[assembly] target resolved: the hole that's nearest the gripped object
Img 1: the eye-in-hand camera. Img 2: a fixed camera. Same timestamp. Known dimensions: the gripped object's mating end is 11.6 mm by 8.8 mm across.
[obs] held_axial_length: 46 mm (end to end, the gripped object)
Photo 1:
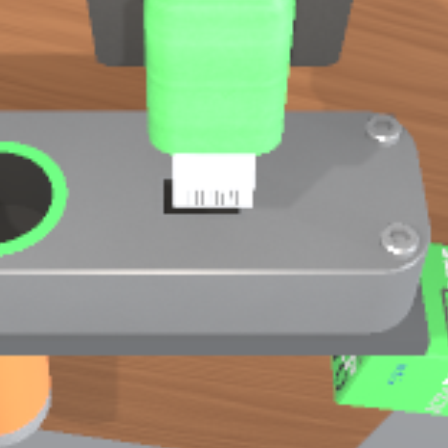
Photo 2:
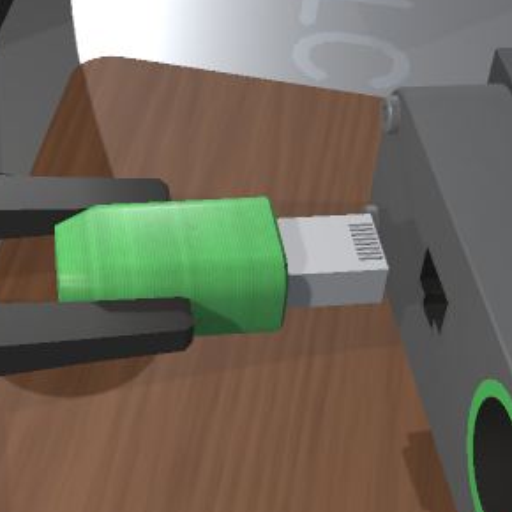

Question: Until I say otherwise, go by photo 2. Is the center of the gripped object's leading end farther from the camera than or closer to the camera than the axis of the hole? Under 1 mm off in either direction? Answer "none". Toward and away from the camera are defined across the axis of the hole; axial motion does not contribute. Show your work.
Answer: Photo 2: leading end at (377, 257), hole at (433, 290)
Photo 1: leading end at (212, 189), hole at (201, 196)
Let g be the gap along the axis, d the offset away from photo 2's camera, and s the offset downward in photo 2
s ≈ -5.3 mm
In photo 2 it looks 7.7 mm out along the axis: 0.95 g + 0.3 d = 7.7
In photo 1 it looks 1.6 mm across the axis (right is positive): 0.69 d - 0.72 s = 1.6
Solving: g = 9.1 mm, d = -3.2 mm
Final answer: Closer
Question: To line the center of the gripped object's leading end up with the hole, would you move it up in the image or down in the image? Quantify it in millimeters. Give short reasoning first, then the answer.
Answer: Leading end at (377, 257), hole at (433, 290)
Gap along the axis ≈ 9.1 mm
Pushed straight in, it lands at (438, 254)
Its miss has a component of 36.1 px up in the image
Scale that way ≈ 6.83 px/mm
Offset = 36.1 / 6.83 = 5.3 mm
Final answer: Down, 5.3 mm
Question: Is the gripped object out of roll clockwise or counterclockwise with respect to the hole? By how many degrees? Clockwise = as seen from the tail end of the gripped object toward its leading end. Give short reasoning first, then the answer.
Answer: Across its leading end, its midline runs from (373, 279) to (382, 235)
Matched to the hole, that would run from (373, 279) to (382, 235)
So it's rolled about 0°
Final answer: 0°
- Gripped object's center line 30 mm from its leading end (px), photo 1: (217, 40)
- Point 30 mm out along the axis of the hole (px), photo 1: (204, 59)
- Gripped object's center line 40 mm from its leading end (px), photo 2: (99, 273)
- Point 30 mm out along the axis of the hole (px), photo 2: (233, 303)
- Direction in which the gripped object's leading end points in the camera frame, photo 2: [0.98, -0.07, 0.17]
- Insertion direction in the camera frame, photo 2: [0.98, -0.07, 0.17]
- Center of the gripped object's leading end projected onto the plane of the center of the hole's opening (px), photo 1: (211, 227)
